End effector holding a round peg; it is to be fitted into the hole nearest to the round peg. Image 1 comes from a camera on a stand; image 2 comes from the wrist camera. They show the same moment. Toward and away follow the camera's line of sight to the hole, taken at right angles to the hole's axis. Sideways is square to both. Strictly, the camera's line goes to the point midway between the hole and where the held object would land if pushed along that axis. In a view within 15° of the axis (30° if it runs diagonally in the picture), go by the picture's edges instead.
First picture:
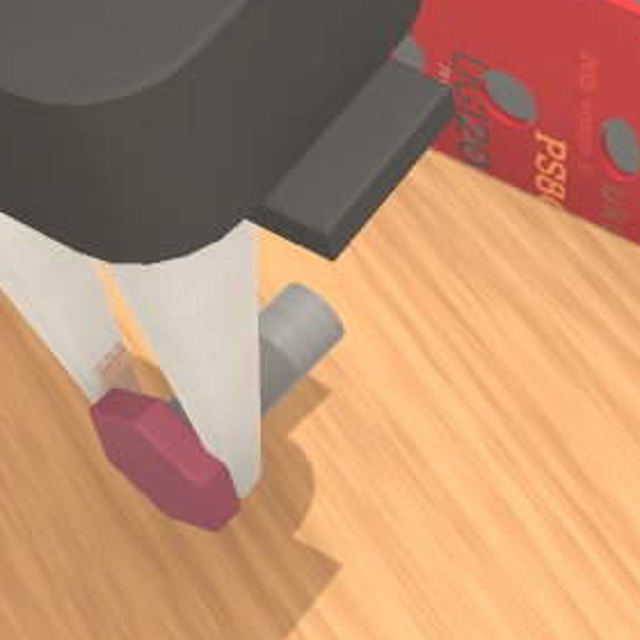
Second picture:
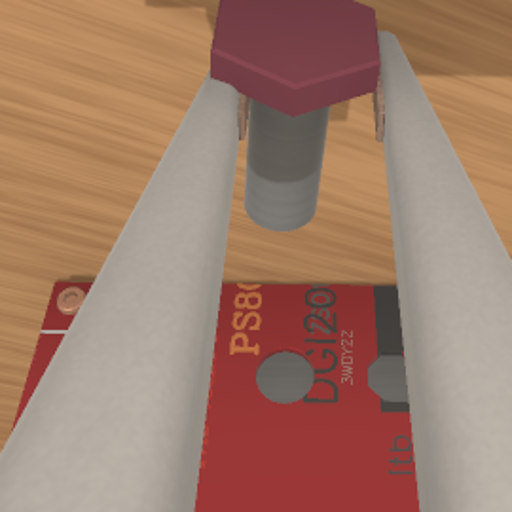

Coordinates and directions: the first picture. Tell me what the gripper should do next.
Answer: Tilt the round peg's rear end 6° towards the camera, pivoting on its tip. Move the round peg 1 mm left and 2 mm towards the camera. Then slide it straight in.
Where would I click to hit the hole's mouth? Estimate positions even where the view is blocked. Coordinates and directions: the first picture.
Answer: (507, 99)
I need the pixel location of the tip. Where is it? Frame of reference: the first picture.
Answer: (314, 311)
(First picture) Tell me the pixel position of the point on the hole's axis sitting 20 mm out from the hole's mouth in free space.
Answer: (444, 165)
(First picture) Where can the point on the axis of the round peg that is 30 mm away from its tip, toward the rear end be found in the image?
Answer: (188, 437)
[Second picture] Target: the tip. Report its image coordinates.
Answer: (280, 203)
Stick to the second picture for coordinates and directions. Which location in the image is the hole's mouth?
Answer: (285, 374)
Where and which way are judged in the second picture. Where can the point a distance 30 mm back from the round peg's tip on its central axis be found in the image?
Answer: (293, 69)
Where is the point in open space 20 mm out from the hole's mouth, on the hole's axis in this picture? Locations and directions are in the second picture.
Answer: (283, 326)
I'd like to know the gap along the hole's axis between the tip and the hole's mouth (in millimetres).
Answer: 58 mm
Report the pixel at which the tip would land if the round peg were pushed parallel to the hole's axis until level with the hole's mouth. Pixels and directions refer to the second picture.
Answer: (285, 365)
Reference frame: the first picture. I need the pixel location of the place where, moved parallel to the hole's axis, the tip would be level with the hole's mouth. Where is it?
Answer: (507, 107)
